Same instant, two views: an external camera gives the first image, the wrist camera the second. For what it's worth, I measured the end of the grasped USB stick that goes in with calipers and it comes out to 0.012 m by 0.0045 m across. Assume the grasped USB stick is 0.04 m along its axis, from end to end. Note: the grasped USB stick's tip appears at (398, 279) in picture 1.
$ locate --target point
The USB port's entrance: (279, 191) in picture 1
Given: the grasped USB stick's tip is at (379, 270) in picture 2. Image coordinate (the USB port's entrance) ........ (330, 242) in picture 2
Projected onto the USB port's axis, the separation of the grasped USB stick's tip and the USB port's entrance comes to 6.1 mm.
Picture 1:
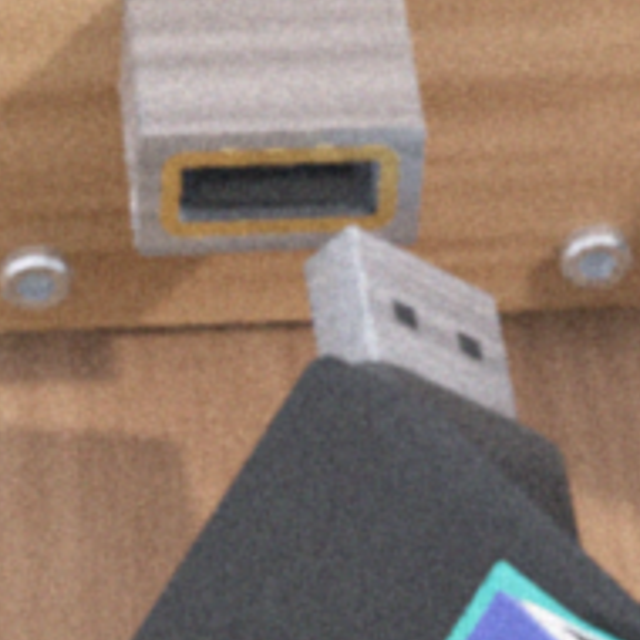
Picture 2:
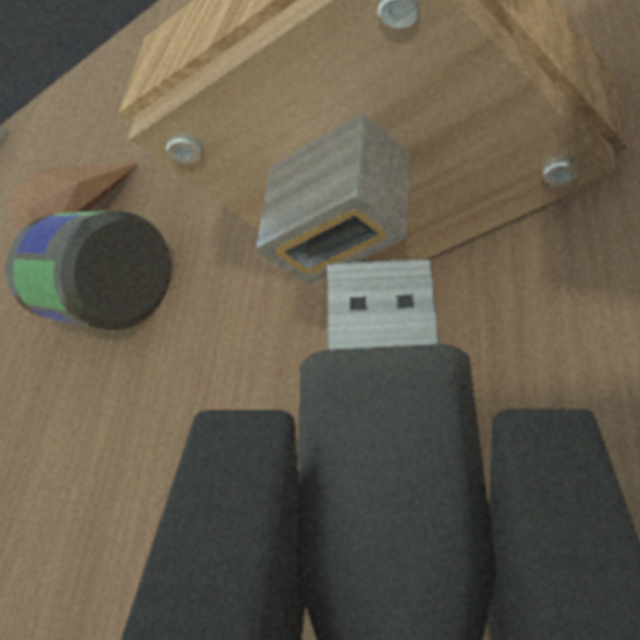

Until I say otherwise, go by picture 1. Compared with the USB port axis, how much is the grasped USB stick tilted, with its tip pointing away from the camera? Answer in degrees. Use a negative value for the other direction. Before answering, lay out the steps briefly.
If it were straight, the grasped USB stick would be seen about 44° from end-on
It's seen about 50° from end-on
Its rear end leans 50 - 44 = 6° further from the camera, so its tip points nearer to the camera
Answer: -6
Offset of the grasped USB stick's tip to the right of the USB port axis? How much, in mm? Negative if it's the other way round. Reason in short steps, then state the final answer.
Tip at (398, 279), USB port at (279, 191)
Gap along the axis ≈ 6.1 mm
Pushed straight in, it lands at (388, 210)
Its miss has a component of 104.7 px to the right
Scale that way ≈ 16.41 px/mm
Offset = 104.7 / 16.41 = 6.4 mm
Answer: 6.4
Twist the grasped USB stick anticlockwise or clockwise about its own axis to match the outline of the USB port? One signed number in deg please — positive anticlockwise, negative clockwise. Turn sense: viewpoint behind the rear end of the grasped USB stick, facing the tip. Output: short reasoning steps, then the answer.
Across its tip, its midline runs from (373, 299) to (424, 258)
Matched to the USB port, that would run from (396, 303) to (401, 254)
So it's rolled about 39° clockwise
Answer: 39
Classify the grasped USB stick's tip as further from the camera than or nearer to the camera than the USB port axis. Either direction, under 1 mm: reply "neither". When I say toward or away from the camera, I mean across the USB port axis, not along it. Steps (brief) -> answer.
Picture 1: tip at (398, 279), USB port at (279, 191)
Picture 2: tip at (379, 270), USB port at (330, 242)
Let g be the gap along the axis, d the offset away from picture 1's camera, and s the offset to the right in picture 1
s ≈ 6.4 mm
In picture 1 it looks 6.2 mm out along the axis: 0.68 g + 0.73 d - 0.01 s = 6.2
In picture 2 it looks 6.0 mm across the axis (right is positive): 0.81 d + 0.59 s = 6.0
Solving: g = 6.3 mm, d = 2.7 mm
Answer: Further
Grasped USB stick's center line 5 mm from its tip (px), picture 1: (410, 342)
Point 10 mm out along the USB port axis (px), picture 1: (294, 305)
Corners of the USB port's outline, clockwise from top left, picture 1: (179, 166), (381, 158), (377, 216), (178, 223)
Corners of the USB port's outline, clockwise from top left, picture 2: (282, 251), (354, 214), (379, 234), (308, 269)
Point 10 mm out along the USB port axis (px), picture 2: (324, 310)
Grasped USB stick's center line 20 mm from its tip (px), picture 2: (388, 433)
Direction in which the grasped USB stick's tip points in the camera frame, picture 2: [-0.04, -0.78, 0.63]
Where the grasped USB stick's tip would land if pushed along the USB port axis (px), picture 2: (381, 230)
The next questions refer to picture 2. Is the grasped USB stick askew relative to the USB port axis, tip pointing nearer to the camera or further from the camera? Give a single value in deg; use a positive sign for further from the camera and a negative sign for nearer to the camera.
-2
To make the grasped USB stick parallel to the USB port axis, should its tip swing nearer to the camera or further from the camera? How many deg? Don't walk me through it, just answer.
Further, 2°
